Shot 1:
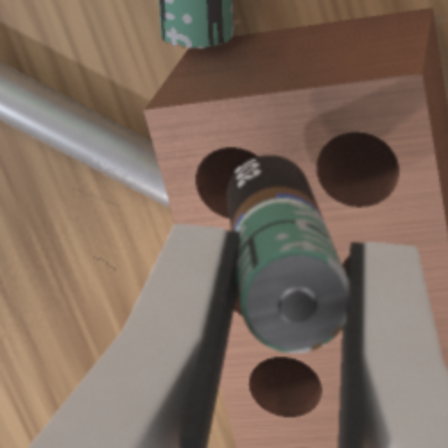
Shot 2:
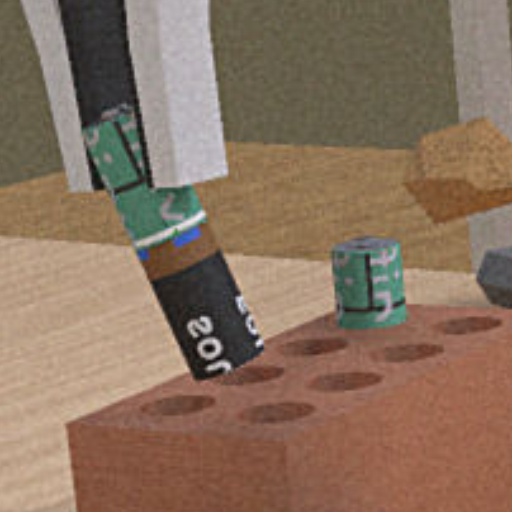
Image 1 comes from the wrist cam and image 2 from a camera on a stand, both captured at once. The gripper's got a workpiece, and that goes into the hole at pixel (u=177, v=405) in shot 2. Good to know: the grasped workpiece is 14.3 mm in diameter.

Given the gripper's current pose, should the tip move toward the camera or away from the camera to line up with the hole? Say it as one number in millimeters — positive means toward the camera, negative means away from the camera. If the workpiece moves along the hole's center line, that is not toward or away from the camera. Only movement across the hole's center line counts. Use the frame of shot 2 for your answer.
-9.8
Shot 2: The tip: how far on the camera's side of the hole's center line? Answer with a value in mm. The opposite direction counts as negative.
9.8
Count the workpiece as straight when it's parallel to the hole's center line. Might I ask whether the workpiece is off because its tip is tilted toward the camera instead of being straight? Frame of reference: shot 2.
Yes
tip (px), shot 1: [268, 194]
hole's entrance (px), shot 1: [357, 170]
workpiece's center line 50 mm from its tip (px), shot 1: [296, 303]
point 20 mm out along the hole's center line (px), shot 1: [343, 224]
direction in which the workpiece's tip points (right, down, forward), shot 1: [-0.10, -0.27, 0.96]
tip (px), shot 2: [230, 365]
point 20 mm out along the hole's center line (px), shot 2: [165, 300]
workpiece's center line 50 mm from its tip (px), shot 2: [116, 114]
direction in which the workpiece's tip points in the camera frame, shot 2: [0.40, 0.90, 0.19]
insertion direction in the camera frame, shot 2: [0.10, 0.96, 0.25]
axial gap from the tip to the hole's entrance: 8.8 mm
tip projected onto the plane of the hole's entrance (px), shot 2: [235, 411]
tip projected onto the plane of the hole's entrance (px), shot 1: [277, 172]
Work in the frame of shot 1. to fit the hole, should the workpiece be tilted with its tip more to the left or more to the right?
right
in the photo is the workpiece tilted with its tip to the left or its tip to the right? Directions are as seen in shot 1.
left
